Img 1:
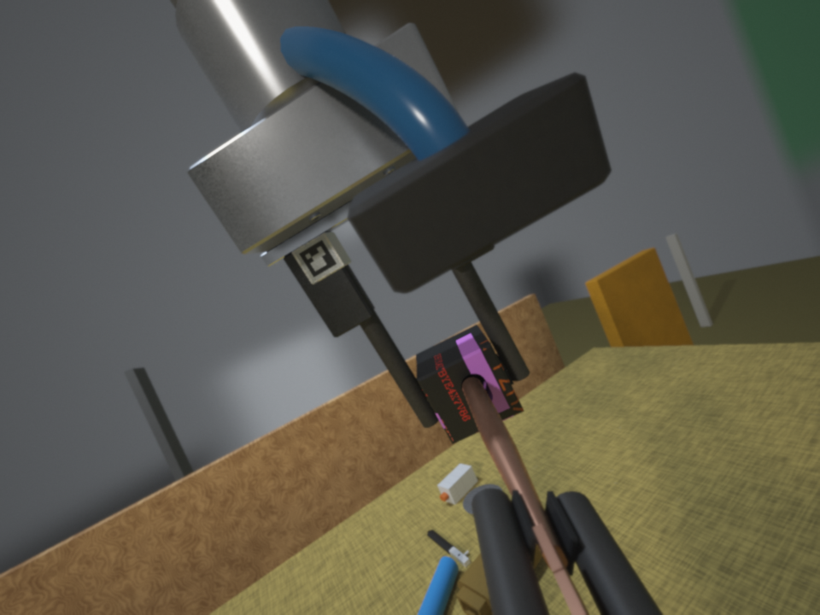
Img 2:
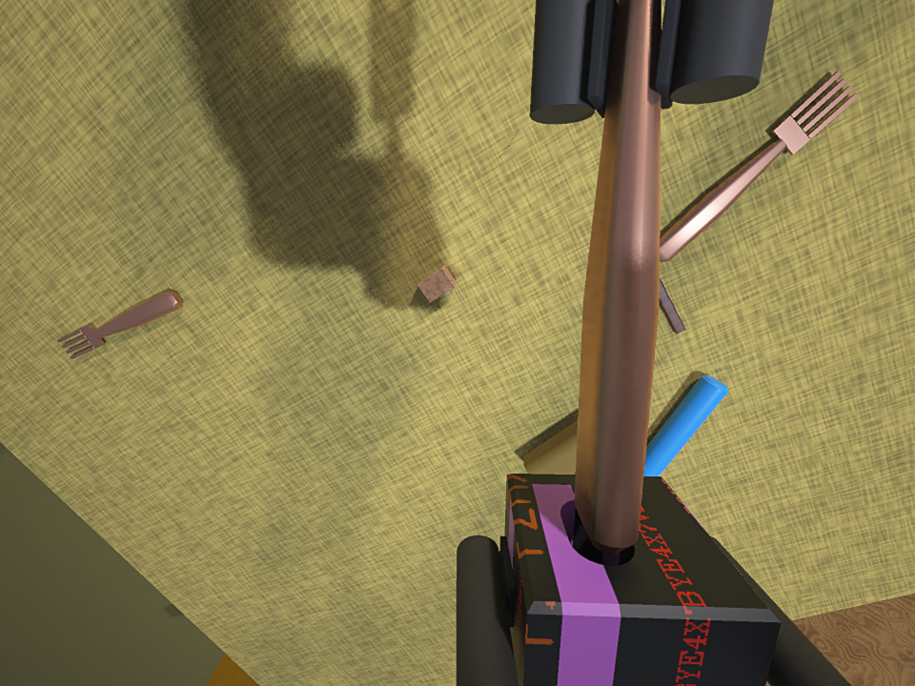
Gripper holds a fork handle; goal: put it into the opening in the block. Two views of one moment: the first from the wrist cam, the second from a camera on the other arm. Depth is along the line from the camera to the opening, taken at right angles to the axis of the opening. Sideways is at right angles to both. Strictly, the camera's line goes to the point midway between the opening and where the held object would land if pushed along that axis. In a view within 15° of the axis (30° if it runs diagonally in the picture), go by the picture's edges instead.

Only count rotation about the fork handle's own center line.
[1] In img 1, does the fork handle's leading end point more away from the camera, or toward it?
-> away
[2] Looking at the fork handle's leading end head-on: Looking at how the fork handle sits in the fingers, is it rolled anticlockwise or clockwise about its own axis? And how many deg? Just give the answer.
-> clockwise, 30°
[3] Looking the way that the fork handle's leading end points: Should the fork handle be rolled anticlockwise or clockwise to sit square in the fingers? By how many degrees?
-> clockwise, 30°
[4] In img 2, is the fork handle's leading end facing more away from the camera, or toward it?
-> away
